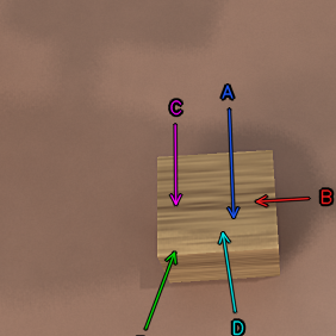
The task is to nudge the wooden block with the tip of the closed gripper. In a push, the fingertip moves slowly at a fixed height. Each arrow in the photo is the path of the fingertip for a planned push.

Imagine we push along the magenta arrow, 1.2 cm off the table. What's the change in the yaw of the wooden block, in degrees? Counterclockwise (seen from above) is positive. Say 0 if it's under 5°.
21

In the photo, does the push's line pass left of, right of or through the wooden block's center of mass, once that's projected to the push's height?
Left of it

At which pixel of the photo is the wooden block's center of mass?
(220, 217)

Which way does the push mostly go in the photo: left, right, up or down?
down

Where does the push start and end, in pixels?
From (175, 124) to (175, 204)
